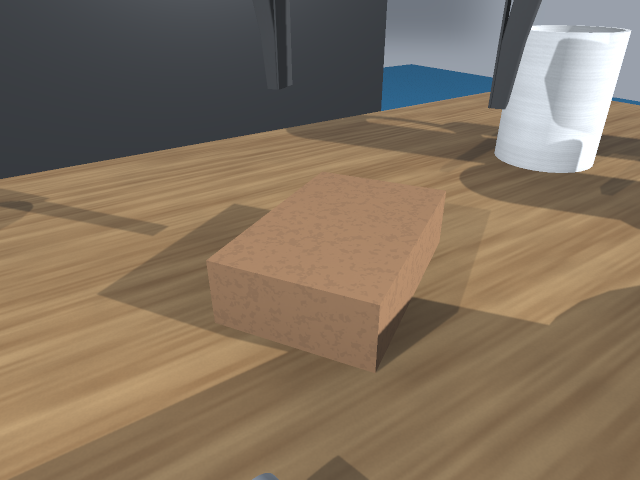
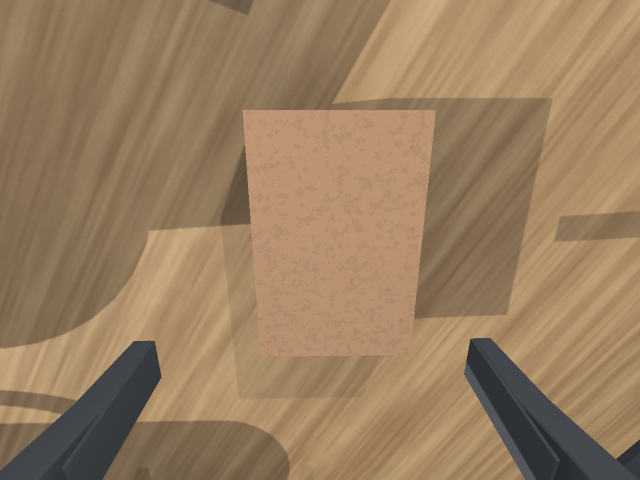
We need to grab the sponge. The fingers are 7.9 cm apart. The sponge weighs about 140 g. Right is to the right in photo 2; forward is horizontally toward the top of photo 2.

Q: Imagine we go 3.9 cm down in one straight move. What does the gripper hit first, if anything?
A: Nothing
